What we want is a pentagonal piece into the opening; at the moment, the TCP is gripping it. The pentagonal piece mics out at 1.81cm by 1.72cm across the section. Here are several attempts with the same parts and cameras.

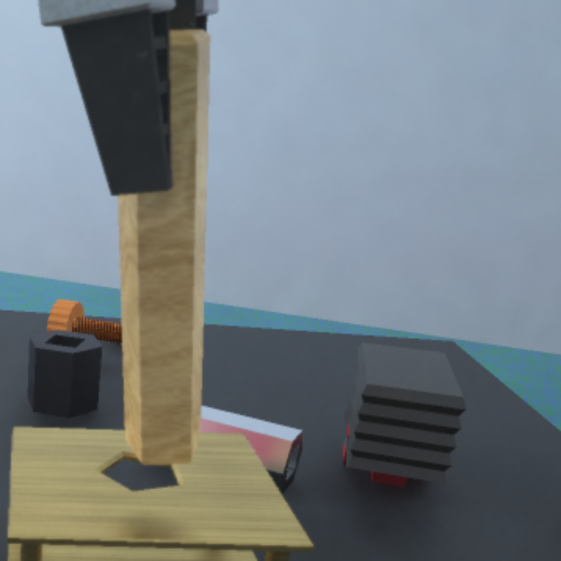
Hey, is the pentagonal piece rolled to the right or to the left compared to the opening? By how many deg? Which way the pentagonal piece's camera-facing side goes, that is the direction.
Left, 22°
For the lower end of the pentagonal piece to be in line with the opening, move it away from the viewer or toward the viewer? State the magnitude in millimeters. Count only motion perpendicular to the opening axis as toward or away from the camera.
Away, 10.5 mm
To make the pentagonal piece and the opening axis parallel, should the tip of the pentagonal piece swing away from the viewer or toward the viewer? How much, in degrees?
Toward, 9°
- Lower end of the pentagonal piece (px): (163, 449)
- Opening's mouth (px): (141, 470)

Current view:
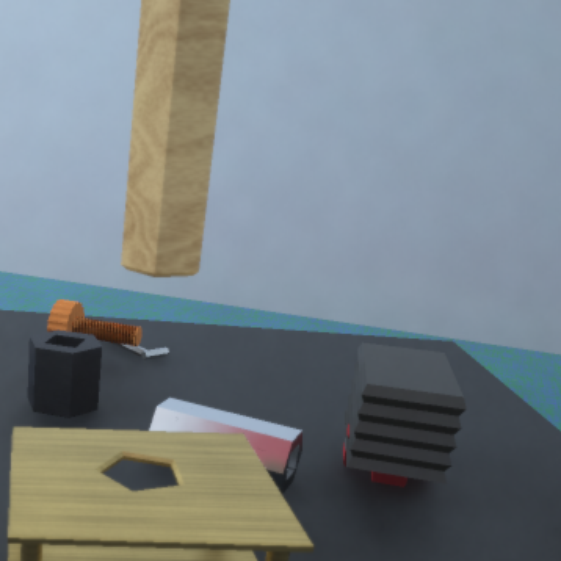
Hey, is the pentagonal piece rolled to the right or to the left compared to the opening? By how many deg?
0°
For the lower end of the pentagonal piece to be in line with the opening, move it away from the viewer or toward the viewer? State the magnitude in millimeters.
0.0 mm
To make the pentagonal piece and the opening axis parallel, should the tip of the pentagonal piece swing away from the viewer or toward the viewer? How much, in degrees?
0°
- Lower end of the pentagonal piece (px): (160, 270)
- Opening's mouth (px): (141, 470)

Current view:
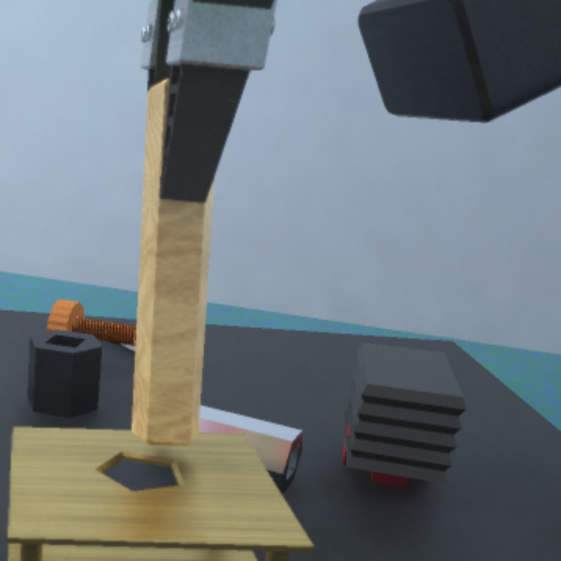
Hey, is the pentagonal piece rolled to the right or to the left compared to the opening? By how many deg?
Left, 23°
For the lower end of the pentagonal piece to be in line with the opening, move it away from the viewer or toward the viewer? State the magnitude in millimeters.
Toward, 11.9 mm
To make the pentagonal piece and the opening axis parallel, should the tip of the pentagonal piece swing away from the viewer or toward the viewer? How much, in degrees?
Away, 11°
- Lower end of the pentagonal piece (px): (165, 439)
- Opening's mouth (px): (141, 470)

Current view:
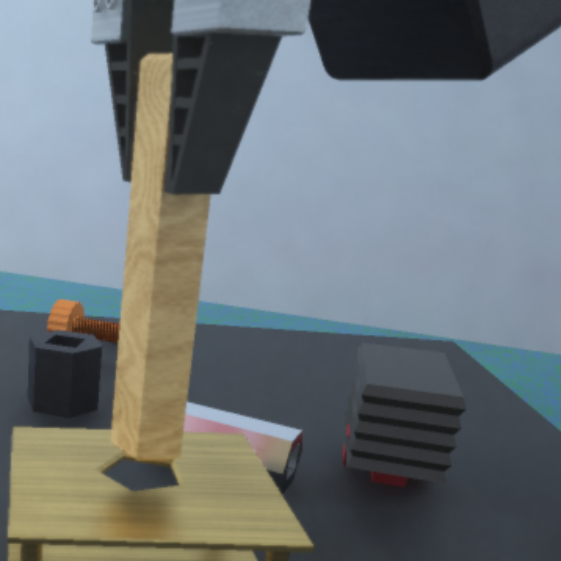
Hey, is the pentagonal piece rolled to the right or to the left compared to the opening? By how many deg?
Left, 8°
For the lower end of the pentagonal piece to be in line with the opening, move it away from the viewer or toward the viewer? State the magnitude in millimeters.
Away, 2.7 mm
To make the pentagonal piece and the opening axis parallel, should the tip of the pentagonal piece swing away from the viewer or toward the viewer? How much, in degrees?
0°
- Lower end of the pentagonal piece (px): (148, 448)
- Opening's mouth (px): (141, 470)

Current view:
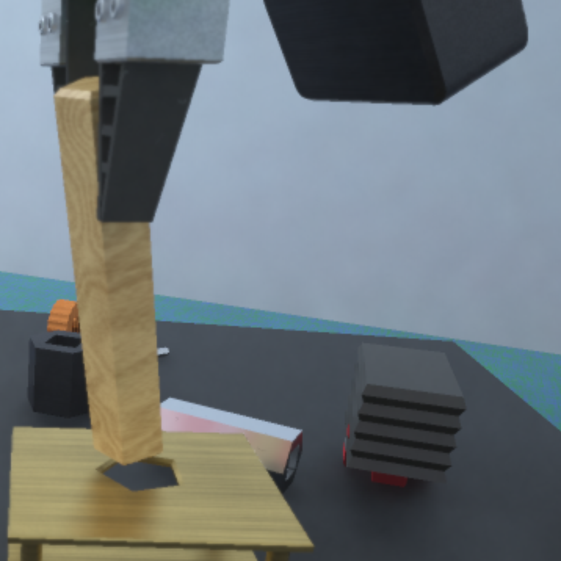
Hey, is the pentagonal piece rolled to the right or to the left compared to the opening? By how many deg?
Right, 1°
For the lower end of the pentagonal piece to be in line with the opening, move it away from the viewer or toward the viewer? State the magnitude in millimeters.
Toward, 4.1 mm
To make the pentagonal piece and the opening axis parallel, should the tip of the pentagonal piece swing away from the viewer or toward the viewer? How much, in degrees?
Toward, 12°
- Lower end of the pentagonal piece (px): (130, 447)
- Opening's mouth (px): (141, 470)

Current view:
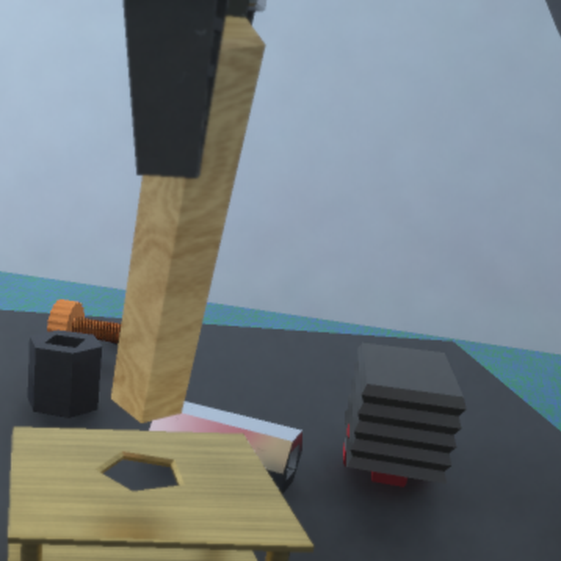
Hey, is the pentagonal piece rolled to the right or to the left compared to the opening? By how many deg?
Right, 3°
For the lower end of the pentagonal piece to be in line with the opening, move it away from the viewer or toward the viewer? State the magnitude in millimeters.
Toward, 4.4 mm
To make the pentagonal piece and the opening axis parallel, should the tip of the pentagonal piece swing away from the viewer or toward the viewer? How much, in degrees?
Toward, 21°
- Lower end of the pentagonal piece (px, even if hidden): (147, 402)
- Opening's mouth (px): (141, 470)

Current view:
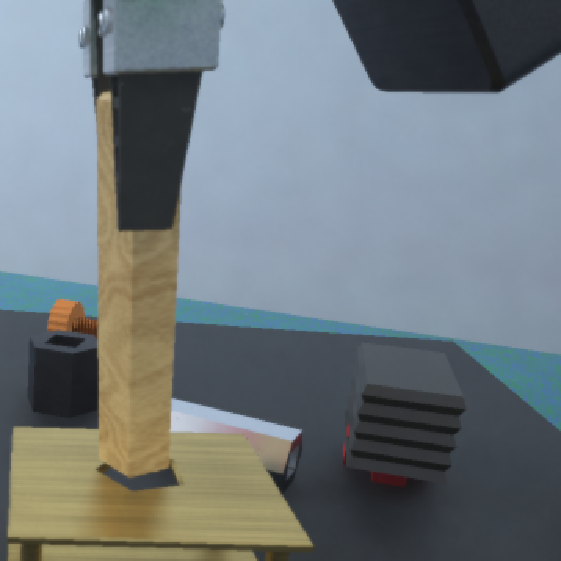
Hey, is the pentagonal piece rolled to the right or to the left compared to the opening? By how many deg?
Right, 1°
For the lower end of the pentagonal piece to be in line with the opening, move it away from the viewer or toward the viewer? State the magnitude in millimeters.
Toward, 2.2 mm
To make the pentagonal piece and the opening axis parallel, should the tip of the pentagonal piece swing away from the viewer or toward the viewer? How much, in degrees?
Toward, 8°
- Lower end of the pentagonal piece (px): (135, 460)
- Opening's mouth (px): (141, 470)

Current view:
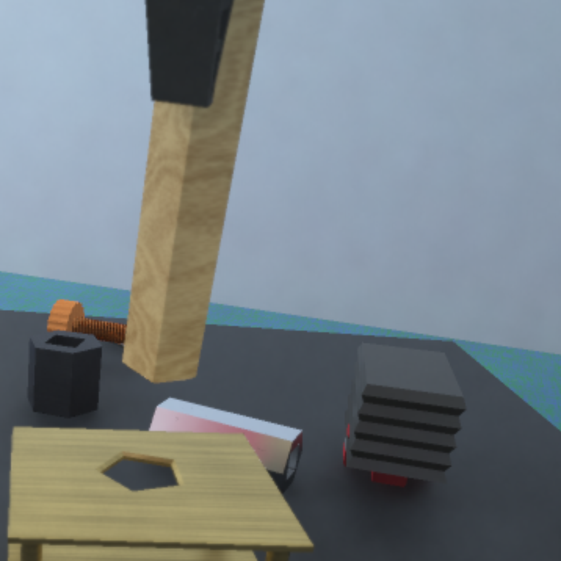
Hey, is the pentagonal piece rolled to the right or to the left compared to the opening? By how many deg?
Left, 1°
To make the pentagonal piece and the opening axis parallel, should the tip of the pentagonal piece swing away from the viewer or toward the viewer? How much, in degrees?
Toward, 11°
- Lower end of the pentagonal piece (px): (160, 367)
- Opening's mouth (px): (141, 470)
